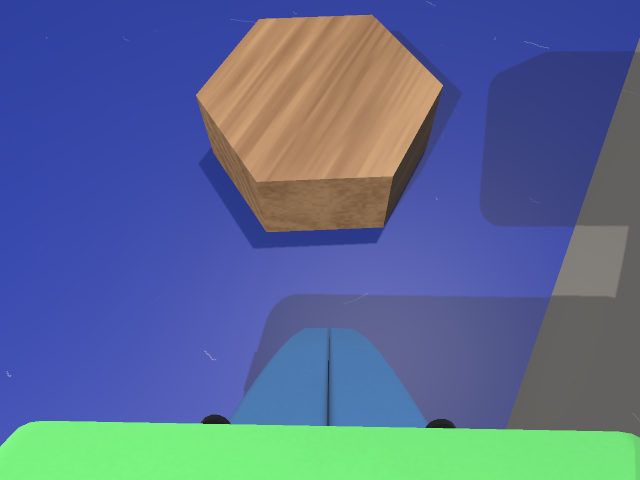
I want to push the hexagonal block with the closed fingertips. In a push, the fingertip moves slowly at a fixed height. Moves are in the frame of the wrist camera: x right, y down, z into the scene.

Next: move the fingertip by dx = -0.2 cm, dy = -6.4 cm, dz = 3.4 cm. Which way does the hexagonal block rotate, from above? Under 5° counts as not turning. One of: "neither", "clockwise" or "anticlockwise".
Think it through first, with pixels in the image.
The push goes from (328, 336) to (320, 128).
In the image, it goes mostly up.
The center of mass is at (320, 121).
The push's line passes through the center of mass.
Pushing up, through the center of mass, slides it with almost no turn.
Answer: neither

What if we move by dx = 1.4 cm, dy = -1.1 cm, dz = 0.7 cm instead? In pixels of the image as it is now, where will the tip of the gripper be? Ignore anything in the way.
(377, 292)
